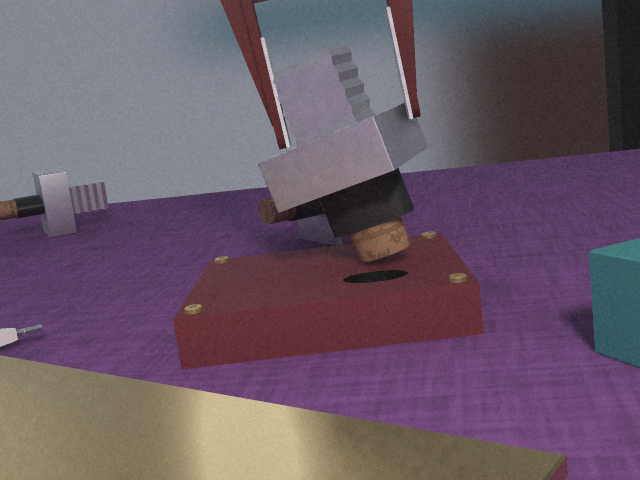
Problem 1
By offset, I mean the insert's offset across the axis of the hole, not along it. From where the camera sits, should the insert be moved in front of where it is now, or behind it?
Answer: in front
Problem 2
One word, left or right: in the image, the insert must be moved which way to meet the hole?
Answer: left
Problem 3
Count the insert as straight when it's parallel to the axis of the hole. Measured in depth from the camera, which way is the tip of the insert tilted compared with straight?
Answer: Toward the camera
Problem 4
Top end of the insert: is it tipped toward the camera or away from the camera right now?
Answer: away
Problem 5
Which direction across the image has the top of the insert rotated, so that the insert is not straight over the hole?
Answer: Left
